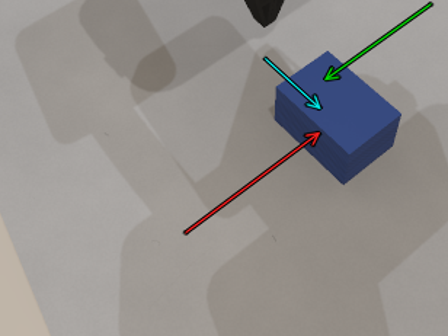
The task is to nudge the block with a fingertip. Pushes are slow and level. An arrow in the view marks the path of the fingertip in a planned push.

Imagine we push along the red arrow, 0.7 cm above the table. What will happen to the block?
It slides along with almost no turn.
